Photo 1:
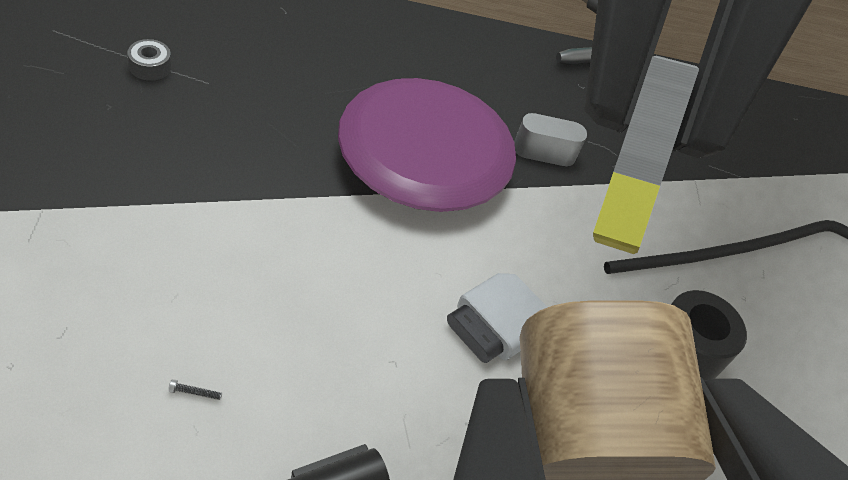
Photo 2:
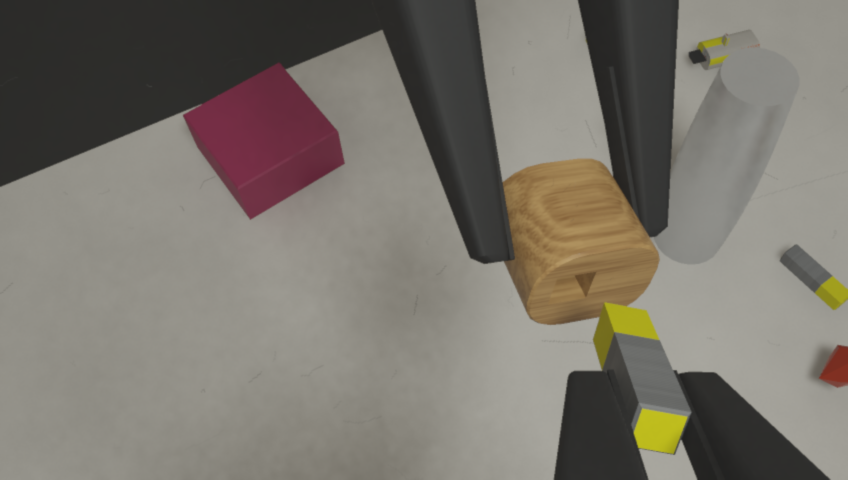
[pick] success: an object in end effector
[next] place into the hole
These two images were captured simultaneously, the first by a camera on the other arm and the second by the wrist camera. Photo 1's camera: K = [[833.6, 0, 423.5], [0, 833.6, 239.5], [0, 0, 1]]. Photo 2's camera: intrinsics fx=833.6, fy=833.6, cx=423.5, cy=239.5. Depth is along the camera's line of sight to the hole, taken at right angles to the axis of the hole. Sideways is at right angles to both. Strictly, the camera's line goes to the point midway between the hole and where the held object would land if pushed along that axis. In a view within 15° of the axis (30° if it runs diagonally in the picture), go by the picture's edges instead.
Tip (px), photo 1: (614, 245)
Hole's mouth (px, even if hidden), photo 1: (634, 326)
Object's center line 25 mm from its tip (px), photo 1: (665, 94)
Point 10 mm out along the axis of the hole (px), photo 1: (626, 267)
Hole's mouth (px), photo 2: (571, 288)
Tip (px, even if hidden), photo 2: (618, 323)
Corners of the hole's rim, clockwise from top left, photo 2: (557, 278), (596, 271), (585, 297), (547, 304)
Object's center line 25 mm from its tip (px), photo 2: (650, 412)
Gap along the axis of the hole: 1.15 cm
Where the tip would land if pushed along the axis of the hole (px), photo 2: (591, 270)
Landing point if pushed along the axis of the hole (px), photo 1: (623, 314)
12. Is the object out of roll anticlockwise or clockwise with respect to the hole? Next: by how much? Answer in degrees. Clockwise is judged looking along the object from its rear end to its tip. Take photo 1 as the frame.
Clockwise, 8°
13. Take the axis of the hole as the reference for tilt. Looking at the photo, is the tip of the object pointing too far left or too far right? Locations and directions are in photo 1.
It's pointing too far left.
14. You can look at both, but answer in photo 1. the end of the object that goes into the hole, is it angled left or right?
left
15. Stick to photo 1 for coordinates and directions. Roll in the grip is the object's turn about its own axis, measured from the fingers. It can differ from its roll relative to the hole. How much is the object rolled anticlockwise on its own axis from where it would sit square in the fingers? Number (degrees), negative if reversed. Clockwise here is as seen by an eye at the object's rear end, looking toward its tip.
-11
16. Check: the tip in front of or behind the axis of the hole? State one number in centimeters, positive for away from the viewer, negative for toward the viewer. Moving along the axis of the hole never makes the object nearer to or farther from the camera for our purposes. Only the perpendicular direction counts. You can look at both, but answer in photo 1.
-0.48
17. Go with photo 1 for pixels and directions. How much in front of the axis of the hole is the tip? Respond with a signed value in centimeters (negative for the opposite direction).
0.48
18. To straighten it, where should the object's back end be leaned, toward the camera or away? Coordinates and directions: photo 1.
It should be leaned away from the camera.
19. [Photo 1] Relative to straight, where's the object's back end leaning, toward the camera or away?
It's leaning toward the camera.
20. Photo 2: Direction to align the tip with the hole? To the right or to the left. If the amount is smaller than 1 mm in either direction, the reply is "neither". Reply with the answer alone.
Left
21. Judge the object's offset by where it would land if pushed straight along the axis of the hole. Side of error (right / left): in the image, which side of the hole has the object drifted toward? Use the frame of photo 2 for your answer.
Right
